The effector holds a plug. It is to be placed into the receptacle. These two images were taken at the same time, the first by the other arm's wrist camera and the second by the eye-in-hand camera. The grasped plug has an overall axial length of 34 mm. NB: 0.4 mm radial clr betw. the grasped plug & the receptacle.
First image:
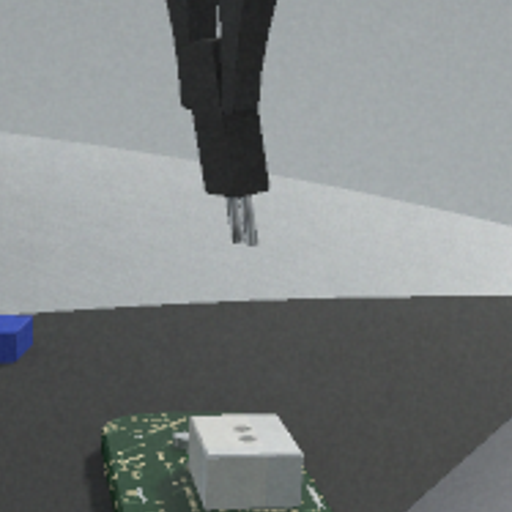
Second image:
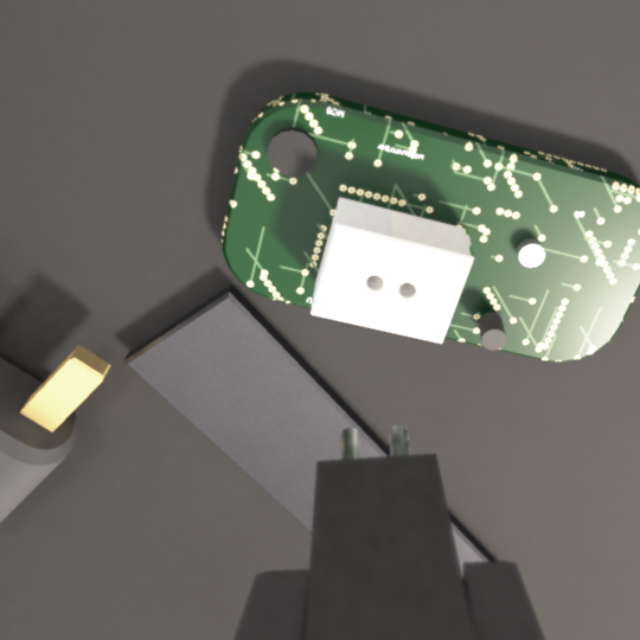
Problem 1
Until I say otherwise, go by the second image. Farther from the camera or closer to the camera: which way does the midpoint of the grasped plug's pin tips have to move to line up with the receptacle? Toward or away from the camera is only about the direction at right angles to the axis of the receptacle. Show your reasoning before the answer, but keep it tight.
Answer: The second image: tip at (374, 434), receptacle at (390, 287)
The first image: tip at (245, 243), receptacle at (244, 433)
Let g be the gap along the axis, d the offset away from the second image's camera, and s the offset to the right in the second image
s ≈ -1.9 mm
In the second image it looks 15.5 mm out along the axis: 0.53 g + 0.85 d + 0.01 s = 15.5
In the first image it looks 30.7 mm out along the axis: 0.95 g + 0.14 d + 0.29 s = 30.7
Solving: g = 33.3 mm, d = -2.5 mm
=> farther
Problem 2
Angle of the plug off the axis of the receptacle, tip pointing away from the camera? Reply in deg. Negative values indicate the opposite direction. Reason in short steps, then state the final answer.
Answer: If it were straight, the plug would be seen about 43° from end-on
It's seen about 31° from end-on
Its tail end leans 43 - 31 = 12° closer to the camera, so its tip points farther from the camera
=> 12
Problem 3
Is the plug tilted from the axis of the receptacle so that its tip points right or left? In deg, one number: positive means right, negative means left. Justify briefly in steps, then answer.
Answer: Tip at (374, 434)
20 mm back along its center line: (383, 573)
If it were straight, that would be at (369, 613)
The difference has a component of 13.6 px right
At about 12.49 px/mm, that's 13.6 / 12.49 = 1.1 mm
Its tail end leans asin(1.1 / 20) = 3° that way, so its tip points left
=> -3
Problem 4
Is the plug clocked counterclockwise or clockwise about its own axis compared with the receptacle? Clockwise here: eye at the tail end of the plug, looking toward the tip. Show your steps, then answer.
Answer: Across its tip, its midline runs from (341, 436) to (406, 432)
Matched to the receptacle, that would run from (342, 428) to (405, 440)
So it's rolled about 16° counterclockwise
=> counterclockwise
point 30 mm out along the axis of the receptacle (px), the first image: (253, 261)
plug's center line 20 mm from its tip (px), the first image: (226, 122)
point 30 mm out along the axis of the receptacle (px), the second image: (391, 430)
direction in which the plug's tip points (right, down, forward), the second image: [-0.10, -0.21, 0.97]
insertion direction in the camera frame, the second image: [-0.04, -0.41, 0.91]
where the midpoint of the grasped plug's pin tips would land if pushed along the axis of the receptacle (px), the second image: (378, 272)
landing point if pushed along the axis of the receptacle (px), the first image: (235, 438)
